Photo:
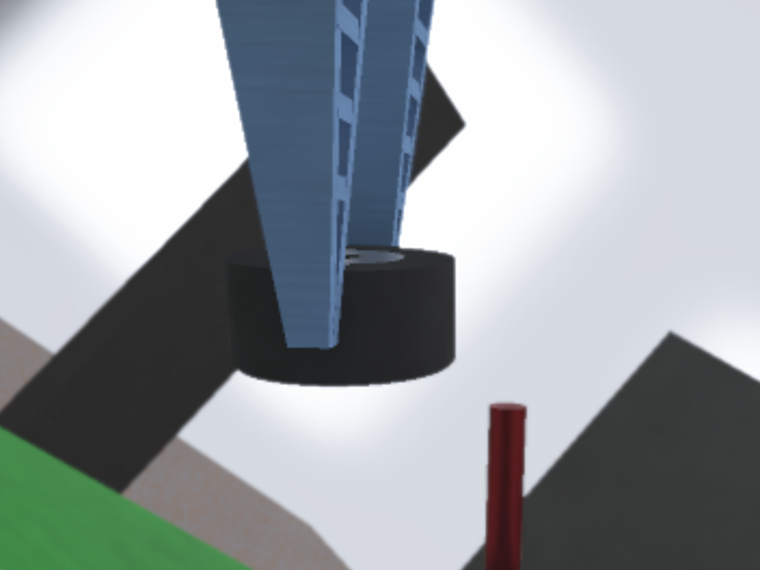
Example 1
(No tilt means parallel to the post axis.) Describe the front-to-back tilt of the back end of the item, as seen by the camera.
Leaning toward the camera

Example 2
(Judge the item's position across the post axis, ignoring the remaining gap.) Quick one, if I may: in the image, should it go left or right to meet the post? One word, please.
right

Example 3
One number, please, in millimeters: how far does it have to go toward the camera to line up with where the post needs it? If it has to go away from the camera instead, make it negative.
+16 mm

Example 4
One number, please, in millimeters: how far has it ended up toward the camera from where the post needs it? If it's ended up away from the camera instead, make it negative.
-16 mm
